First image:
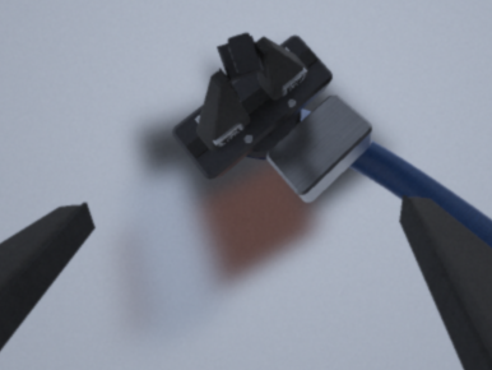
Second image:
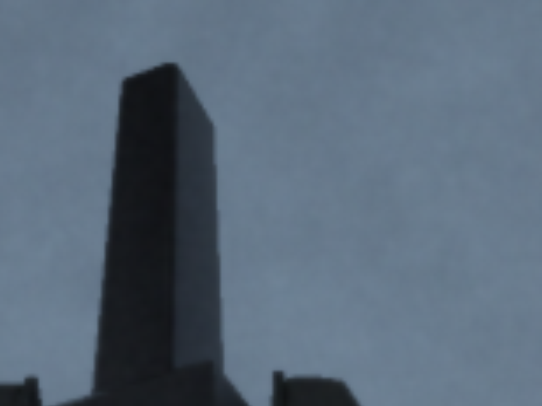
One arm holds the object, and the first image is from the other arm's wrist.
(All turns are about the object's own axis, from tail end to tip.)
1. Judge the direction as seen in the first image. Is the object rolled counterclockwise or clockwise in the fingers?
Clockwise
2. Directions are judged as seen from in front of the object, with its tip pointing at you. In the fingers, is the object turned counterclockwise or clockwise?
Clockwise
